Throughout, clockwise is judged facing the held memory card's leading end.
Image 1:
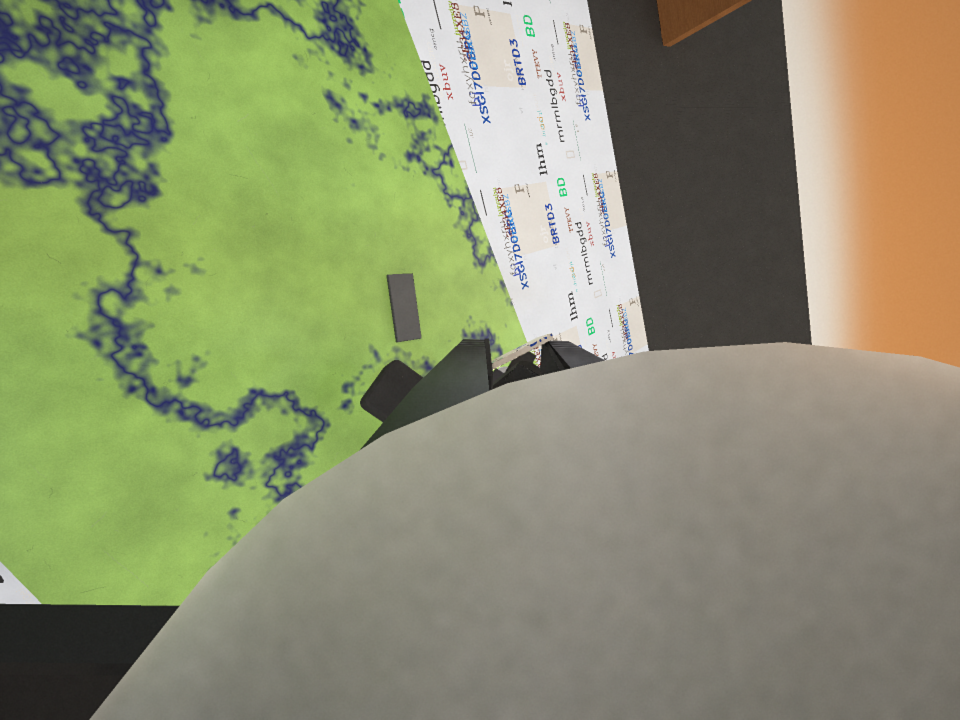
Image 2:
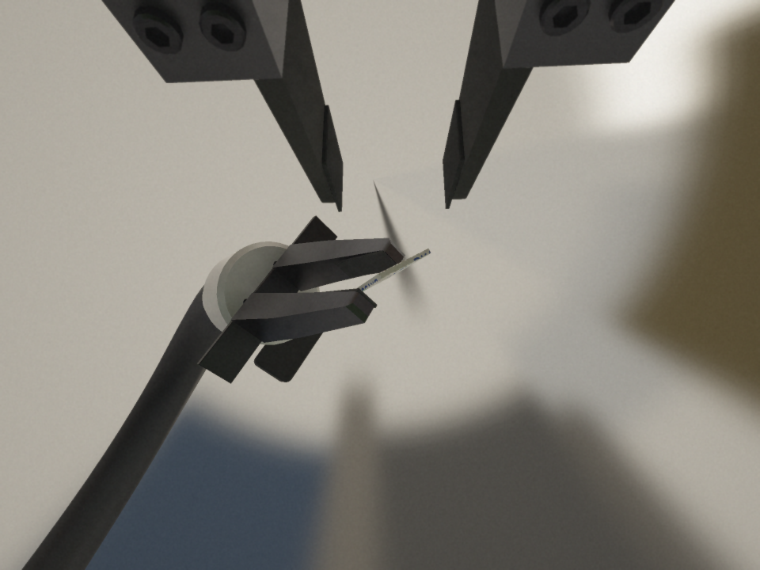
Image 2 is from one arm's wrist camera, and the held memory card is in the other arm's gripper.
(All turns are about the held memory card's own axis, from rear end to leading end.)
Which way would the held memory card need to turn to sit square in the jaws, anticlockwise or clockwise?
anticlockwise
